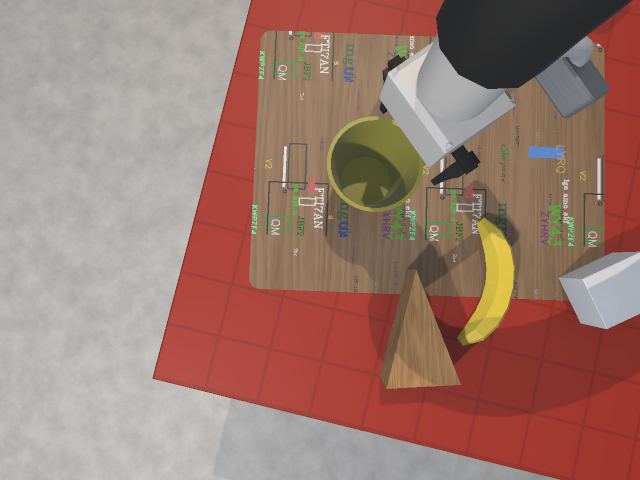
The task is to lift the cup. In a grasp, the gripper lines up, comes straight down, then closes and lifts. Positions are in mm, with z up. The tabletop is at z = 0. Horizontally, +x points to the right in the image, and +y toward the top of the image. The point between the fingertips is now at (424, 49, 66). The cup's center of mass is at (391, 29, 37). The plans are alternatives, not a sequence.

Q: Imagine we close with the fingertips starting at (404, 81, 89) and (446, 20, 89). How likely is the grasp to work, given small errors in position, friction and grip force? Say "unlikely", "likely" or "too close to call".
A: unlikely

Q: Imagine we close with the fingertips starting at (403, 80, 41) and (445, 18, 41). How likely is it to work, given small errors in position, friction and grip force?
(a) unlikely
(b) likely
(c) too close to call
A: a
